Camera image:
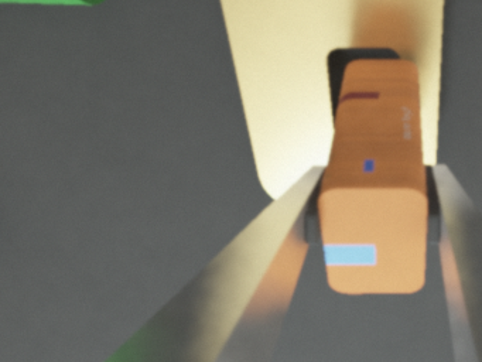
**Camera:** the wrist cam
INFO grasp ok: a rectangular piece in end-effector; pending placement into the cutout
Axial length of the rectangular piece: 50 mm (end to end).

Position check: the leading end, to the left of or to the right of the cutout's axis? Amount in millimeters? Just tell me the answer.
right, 5.4 mm
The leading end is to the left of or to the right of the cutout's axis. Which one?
right
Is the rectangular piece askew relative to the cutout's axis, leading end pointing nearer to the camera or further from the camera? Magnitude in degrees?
0°
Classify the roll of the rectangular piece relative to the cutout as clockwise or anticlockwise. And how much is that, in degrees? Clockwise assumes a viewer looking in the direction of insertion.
0°
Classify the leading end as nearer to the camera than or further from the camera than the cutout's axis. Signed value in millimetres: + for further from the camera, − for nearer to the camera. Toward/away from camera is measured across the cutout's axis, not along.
1.3
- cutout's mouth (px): [365, 95]
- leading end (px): [383, 107]
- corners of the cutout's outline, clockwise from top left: [324, 47], [400, 47], [400, 138], [333, 138]
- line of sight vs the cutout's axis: 31°
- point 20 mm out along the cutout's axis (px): [360, 136]
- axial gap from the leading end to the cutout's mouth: 3.3 mm
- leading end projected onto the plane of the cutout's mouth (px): [383, 101]
